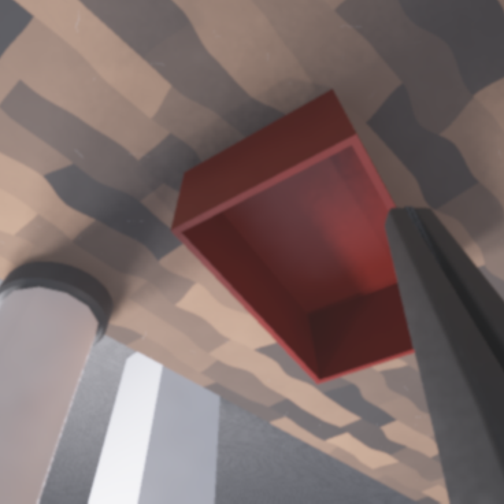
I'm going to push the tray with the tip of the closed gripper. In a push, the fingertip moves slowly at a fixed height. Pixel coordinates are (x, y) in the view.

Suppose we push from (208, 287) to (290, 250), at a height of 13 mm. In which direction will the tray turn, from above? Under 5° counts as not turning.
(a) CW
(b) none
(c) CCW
b
